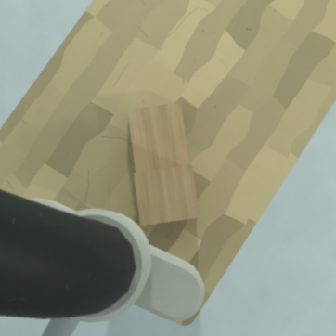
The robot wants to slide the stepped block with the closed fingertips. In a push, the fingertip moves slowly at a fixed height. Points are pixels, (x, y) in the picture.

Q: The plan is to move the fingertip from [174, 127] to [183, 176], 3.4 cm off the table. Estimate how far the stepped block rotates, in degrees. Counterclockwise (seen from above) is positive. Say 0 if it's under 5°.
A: -16
